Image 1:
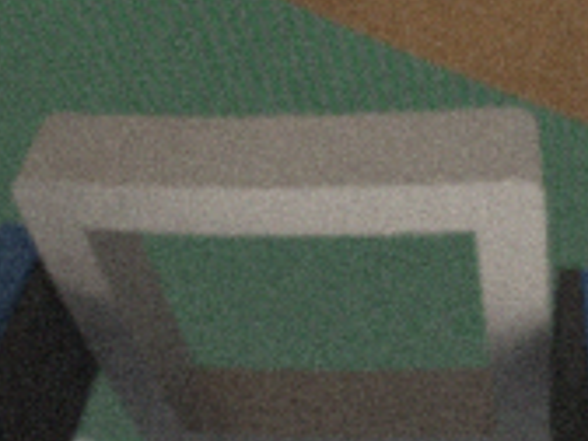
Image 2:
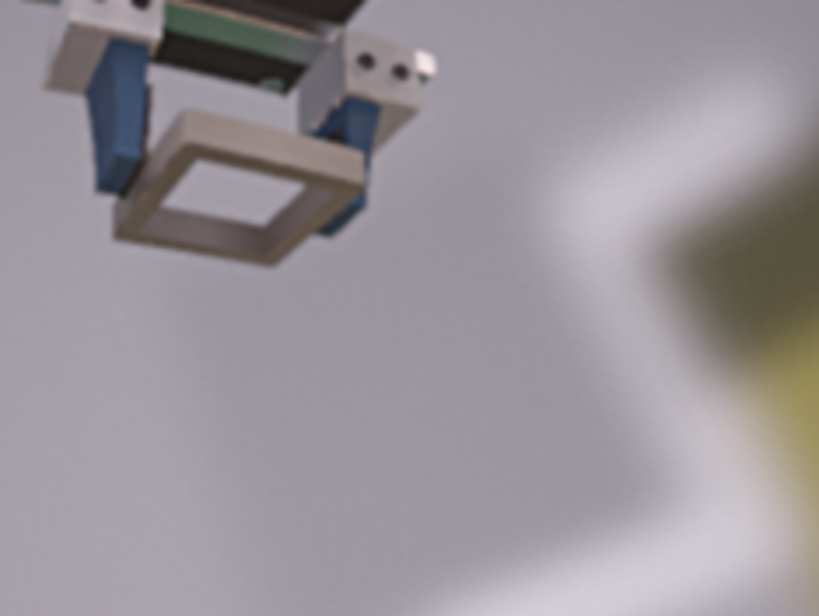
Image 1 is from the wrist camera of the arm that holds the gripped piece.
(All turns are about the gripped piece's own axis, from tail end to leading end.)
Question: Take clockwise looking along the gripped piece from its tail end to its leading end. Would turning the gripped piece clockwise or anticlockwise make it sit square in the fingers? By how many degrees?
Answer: clockwise, 4°
